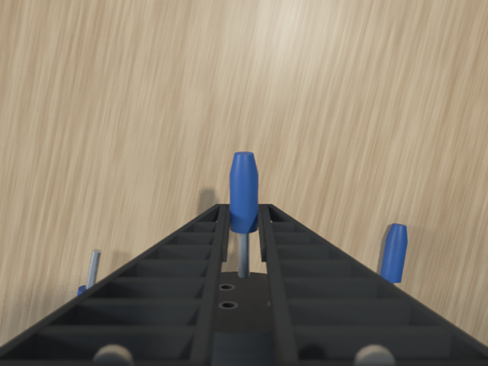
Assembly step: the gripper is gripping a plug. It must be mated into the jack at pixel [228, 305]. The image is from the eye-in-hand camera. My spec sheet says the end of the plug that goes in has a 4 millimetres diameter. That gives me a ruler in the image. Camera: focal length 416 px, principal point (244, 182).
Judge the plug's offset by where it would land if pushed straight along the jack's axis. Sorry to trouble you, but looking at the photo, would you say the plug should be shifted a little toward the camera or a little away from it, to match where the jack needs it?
toward
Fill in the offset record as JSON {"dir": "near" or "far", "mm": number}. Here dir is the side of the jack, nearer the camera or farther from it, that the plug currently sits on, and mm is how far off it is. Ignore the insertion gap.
{"dir": "far", "mm": 8.5}
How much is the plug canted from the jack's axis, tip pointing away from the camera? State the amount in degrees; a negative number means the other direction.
8
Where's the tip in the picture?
(243, 276)
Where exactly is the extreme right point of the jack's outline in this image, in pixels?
(234, 305)
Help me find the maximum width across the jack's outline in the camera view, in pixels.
13 px
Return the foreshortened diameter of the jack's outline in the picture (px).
5 px
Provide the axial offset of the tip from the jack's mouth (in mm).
6.9 mm
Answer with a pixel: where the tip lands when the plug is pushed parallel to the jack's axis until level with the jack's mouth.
(243, 295)
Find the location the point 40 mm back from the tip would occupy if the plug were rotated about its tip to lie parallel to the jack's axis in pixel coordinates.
(245, 162)
